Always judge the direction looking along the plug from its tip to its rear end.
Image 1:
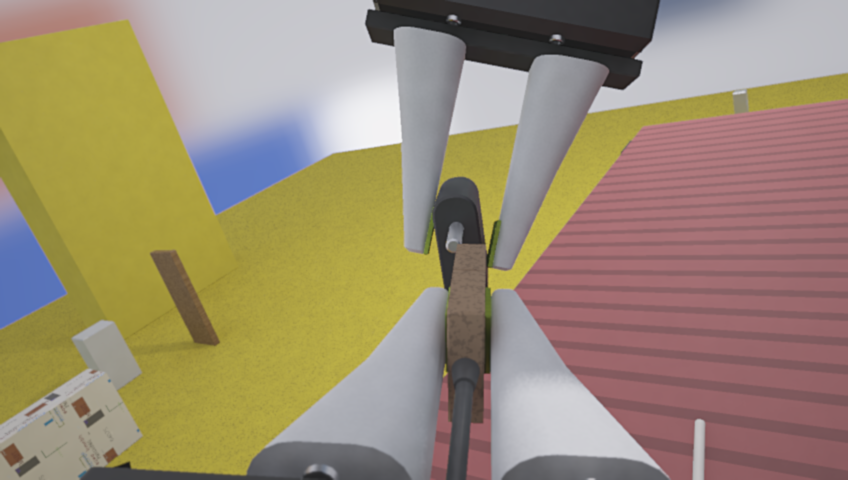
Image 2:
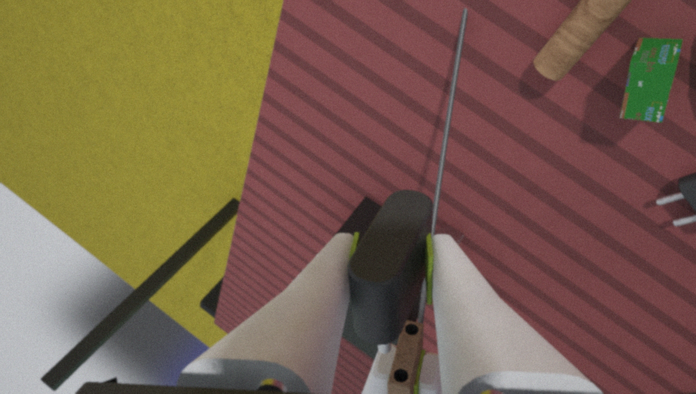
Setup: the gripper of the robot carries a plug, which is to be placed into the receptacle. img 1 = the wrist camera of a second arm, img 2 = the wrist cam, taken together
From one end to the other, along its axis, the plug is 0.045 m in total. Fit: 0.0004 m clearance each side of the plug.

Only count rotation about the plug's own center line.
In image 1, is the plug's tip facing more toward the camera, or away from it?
toward

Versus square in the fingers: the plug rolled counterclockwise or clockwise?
counterclockwise

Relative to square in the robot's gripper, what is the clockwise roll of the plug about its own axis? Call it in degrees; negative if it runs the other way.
-19
